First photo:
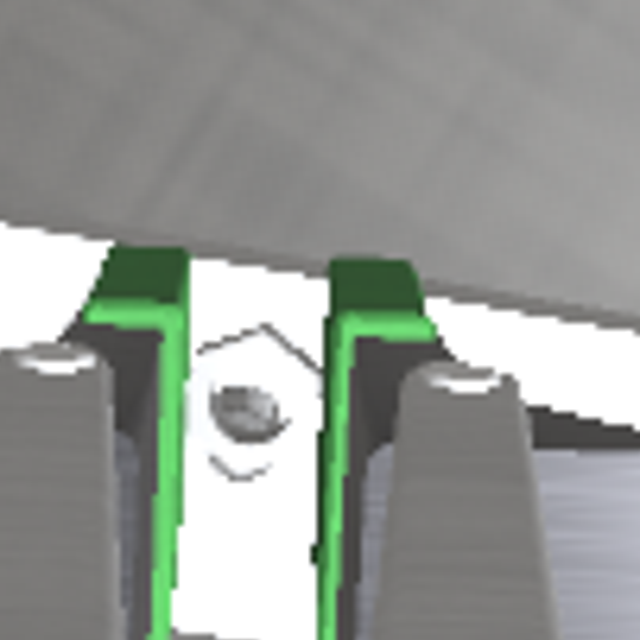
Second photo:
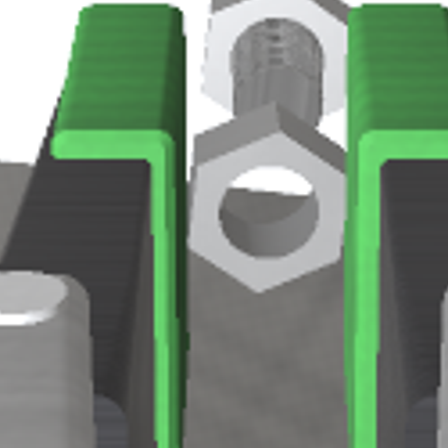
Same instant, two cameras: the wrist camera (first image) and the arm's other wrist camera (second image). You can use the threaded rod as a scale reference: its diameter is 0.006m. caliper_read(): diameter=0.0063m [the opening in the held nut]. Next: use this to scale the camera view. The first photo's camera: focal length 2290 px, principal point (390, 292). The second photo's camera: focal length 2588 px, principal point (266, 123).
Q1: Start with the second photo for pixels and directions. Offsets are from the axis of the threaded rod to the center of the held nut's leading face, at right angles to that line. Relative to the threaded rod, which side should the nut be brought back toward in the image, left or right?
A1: Right
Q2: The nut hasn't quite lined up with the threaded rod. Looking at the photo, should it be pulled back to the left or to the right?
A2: It should be pulled back to the right.
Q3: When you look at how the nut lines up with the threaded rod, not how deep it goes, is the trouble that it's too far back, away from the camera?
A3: Yes
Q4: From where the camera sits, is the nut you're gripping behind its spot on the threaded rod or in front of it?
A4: Behind
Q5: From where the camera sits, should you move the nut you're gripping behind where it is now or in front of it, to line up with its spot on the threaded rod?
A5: In front
